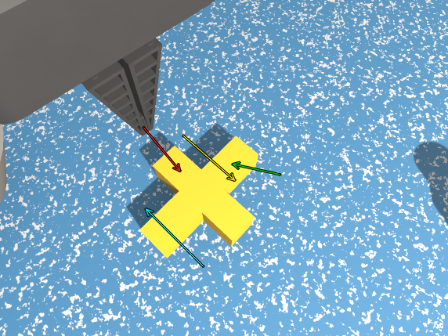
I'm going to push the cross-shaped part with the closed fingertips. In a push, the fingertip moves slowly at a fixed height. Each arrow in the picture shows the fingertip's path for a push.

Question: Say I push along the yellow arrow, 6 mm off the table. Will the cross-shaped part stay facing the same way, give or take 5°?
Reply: No
